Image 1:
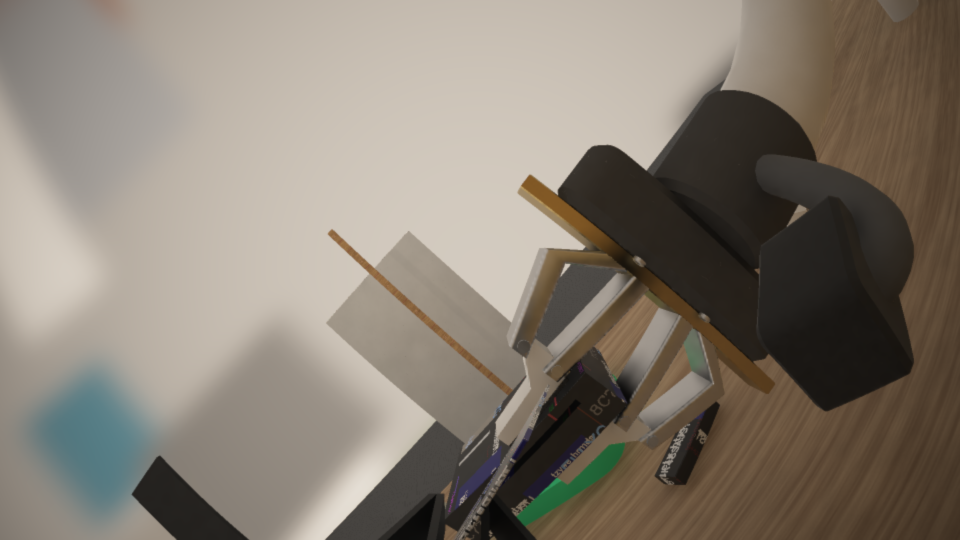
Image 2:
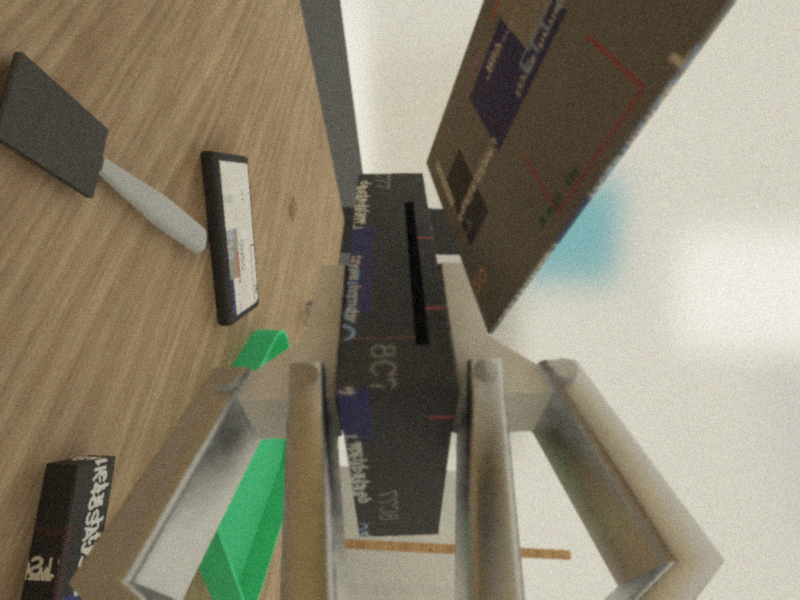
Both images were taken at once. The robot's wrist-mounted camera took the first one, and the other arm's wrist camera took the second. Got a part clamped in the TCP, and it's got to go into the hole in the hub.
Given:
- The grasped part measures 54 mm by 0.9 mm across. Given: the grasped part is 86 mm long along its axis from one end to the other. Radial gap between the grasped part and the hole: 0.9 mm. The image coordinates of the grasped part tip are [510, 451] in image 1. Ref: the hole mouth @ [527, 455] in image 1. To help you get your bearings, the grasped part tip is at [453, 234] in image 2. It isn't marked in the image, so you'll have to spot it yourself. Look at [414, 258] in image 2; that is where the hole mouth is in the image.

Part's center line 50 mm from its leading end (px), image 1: [483, 498]
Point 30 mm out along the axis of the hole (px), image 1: [528, 504]
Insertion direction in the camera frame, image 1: [0.08, -0.14, 0.99]
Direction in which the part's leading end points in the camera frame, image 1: [0.19, 0.15, 0.97]
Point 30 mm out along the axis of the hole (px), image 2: [417, 127]
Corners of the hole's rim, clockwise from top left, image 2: [404, 201], [413, 201], [429, 345], [415, 345]
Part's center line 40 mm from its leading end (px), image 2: [543, 44]
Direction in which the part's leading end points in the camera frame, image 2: [-0.26, 0.63, 0.73]
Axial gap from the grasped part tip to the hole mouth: 7 mm
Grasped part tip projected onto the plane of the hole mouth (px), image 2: [451, 259]
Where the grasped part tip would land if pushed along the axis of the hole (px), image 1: [510, 441]

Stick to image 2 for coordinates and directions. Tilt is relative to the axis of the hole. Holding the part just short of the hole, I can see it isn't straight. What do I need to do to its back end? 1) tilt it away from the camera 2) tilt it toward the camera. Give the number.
1

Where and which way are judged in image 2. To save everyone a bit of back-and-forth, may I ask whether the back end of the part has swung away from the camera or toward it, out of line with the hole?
Toward

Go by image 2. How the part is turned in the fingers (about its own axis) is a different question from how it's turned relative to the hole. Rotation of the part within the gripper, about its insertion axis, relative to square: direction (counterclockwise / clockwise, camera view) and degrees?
clockwise, 30°

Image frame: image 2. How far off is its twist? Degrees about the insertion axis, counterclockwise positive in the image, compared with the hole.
+10

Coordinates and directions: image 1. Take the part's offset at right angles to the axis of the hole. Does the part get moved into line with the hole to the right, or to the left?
right
